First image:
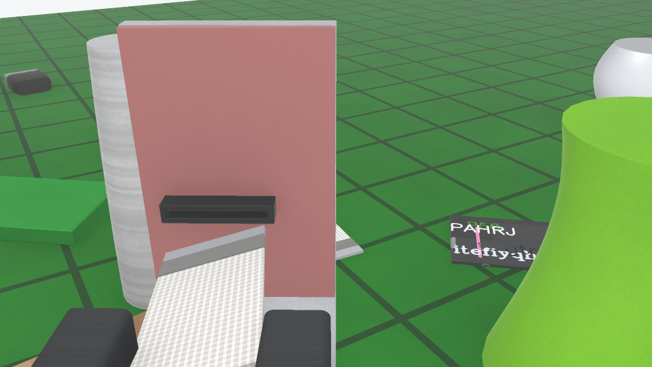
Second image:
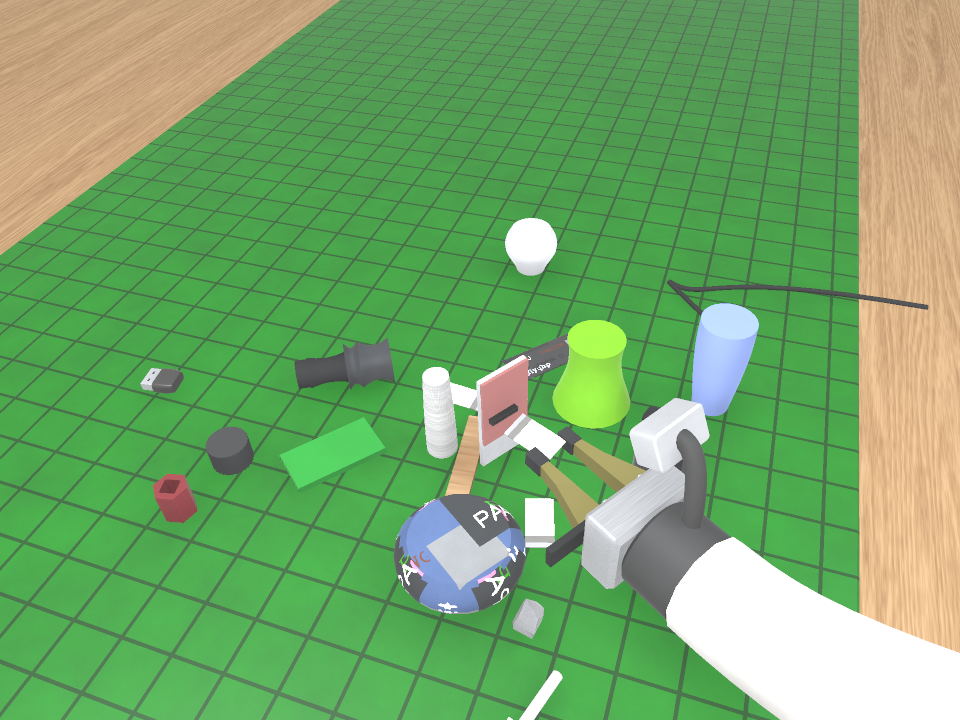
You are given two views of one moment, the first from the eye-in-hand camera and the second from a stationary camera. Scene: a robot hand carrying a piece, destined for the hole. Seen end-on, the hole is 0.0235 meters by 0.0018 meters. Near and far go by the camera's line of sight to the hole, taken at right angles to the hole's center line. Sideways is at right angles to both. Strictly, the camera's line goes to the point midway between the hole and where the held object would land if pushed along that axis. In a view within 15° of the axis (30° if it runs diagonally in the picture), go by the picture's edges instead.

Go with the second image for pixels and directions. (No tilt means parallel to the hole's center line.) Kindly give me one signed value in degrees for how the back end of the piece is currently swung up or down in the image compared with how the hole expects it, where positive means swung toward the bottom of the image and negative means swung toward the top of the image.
-7°
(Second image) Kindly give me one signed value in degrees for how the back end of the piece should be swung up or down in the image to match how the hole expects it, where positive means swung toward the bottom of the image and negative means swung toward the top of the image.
+7°
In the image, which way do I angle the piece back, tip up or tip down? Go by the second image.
Tip up
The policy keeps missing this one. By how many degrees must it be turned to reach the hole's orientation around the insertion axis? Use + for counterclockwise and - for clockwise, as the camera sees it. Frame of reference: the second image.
-15°
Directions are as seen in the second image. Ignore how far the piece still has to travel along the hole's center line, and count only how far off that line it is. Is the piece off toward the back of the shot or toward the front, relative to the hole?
Toward the back
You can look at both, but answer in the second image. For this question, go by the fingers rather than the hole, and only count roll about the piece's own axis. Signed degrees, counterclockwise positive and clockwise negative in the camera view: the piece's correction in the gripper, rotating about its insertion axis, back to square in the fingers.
-15°
